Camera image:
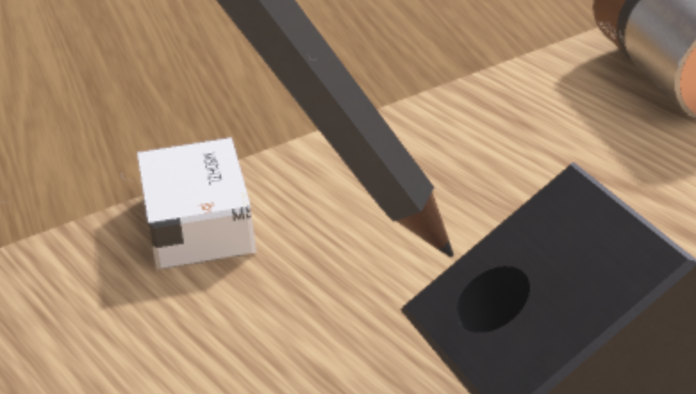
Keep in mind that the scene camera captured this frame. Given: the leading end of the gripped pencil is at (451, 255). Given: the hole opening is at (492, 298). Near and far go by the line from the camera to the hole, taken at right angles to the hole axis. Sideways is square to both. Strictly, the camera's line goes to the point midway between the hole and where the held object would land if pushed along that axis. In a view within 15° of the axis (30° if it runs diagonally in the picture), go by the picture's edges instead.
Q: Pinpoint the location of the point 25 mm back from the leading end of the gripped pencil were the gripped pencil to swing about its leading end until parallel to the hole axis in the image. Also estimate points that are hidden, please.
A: (368, 146)
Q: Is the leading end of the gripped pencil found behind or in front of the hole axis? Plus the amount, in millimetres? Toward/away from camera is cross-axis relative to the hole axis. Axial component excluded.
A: Behind, 10.0 mm
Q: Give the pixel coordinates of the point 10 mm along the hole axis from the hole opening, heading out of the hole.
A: (460, 257)
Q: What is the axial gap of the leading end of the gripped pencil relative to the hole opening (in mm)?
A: 2.9 mm
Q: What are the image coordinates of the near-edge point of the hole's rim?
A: (510, 321)
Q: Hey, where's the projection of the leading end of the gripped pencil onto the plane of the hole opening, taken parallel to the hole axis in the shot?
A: (460, 266)
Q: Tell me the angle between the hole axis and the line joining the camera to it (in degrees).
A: 47.4°
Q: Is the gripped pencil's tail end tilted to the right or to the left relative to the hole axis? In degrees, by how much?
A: 0.0°
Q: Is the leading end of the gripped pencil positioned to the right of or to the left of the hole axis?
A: Left
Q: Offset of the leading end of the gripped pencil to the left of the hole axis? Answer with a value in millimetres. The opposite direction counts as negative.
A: 0.9
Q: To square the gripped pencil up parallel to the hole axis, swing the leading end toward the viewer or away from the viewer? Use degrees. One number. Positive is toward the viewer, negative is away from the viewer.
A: 0.0
